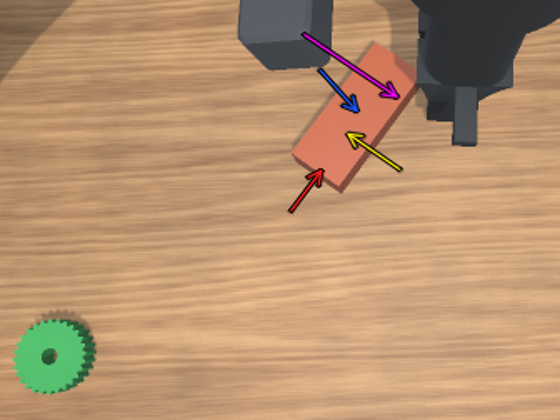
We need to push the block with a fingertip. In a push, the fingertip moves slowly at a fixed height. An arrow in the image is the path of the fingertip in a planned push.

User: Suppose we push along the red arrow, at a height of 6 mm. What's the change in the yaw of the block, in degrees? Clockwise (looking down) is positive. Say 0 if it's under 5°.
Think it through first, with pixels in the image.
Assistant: The push goes from (290, 211) to (321, 170).
In the image, it goes mostly up.
The center of mass is at (358, 118).
The push's line passes through the center of mass.
Pushing up, through the center of mass, slides it with almost no turn.
Answer: 0
